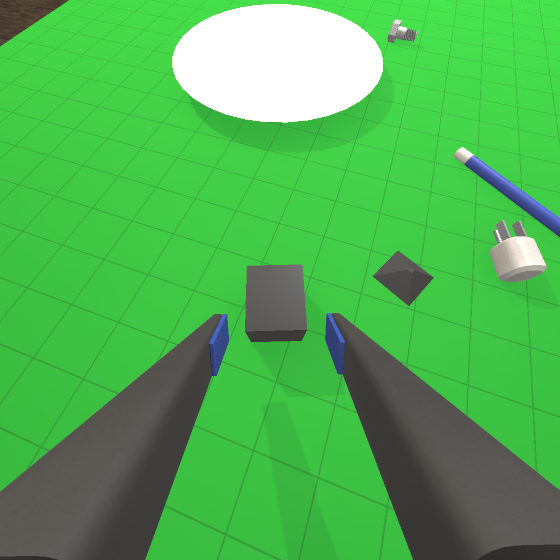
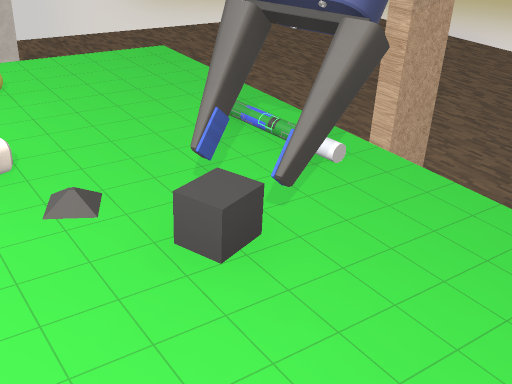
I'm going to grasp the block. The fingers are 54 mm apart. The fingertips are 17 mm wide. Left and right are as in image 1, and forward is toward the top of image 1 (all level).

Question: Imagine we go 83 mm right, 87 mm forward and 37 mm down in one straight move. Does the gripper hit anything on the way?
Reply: Yes.
